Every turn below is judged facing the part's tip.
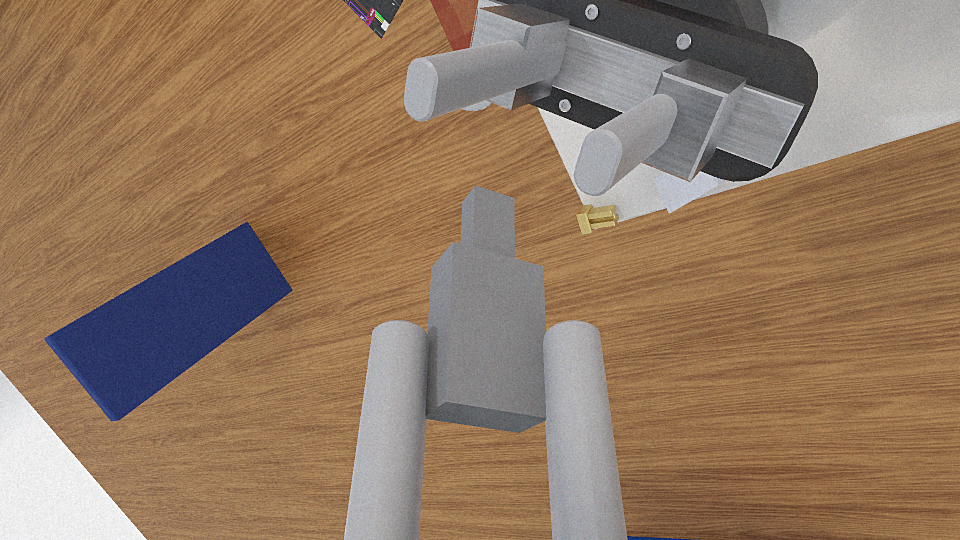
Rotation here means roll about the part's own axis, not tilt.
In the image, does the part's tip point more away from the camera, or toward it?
Away
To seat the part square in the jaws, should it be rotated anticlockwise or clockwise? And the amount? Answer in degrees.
Clockwise, 27°
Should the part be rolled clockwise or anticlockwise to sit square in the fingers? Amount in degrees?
Clockwise, 27°
